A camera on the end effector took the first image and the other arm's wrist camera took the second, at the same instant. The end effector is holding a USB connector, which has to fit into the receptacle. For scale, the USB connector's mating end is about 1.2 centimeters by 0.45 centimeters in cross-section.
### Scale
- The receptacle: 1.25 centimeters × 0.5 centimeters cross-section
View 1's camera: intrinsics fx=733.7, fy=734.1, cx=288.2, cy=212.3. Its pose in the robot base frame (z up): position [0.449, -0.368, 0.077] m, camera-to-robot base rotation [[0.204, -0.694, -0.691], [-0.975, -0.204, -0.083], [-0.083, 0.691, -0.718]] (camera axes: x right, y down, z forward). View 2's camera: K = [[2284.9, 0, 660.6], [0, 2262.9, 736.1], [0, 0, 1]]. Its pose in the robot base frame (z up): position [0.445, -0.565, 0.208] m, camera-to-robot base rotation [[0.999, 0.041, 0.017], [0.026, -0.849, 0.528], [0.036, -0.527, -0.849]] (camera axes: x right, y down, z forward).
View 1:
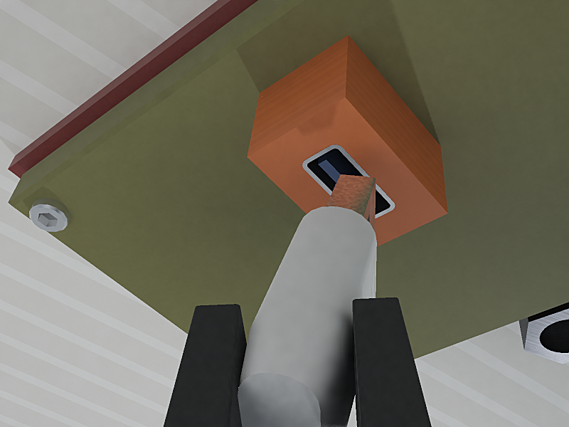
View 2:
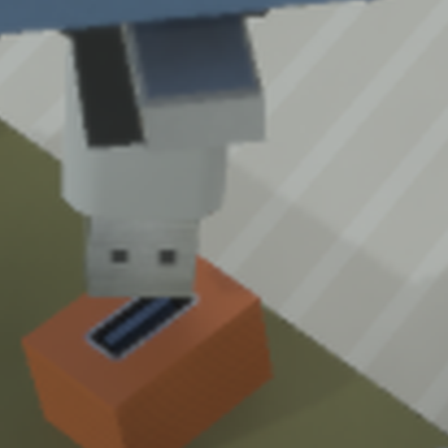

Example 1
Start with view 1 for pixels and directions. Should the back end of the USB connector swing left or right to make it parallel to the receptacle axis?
Right
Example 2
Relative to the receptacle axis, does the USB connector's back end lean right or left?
Left
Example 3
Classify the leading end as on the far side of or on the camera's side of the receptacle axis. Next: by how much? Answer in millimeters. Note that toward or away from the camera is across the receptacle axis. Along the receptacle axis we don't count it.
Camera's side, 0.5 mm
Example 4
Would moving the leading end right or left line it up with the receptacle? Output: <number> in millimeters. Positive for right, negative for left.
-1.1
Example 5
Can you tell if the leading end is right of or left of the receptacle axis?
Right
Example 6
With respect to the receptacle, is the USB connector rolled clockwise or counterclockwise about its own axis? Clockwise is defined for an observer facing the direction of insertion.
Clockwise
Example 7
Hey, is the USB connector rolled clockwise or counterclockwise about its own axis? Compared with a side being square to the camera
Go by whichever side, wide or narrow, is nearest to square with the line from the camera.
Counterclockwise
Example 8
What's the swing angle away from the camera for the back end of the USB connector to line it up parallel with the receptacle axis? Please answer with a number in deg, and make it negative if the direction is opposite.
12.7
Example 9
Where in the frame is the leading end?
(357, 217)
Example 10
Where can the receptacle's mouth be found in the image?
(349, 185)
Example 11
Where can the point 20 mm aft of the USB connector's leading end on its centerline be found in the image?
(322, 317)
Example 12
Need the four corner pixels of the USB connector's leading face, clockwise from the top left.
(339, 173), (376, 176), (374, 259), (339, 255)
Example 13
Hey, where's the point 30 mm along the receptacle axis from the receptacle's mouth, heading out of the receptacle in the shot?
(342, 380)
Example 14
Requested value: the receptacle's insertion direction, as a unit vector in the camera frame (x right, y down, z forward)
[0.08, -0.69, 0.72]
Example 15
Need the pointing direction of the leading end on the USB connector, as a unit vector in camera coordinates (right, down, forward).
[0.26, -0.50, 0.83]
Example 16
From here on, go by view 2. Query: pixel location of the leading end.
(138, 286)
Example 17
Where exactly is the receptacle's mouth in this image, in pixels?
(141, 318)
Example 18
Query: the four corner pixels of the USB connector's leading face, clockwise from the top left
(82, 274), (188, 275), (194, 298), (87, 298)
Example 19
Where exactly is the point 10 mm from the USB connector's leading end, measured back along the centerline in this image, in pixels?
(142, 213)
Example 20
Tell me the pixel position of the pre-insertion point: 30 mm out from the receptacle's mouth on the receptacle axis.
(97, 127)
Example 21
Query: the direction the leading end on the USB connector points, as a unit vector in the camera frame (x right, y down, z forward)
[-0.21, 0.68, 0.70]
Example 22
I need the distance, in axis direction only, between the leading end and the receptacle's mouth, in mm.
6.5 mm
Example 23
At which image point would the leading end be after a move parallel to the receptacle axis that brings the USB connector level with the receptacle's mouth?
(147, 324)
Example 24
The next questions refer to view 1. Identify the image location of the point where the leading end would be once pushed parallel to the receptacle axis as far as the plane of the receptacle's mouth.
(358, 183)
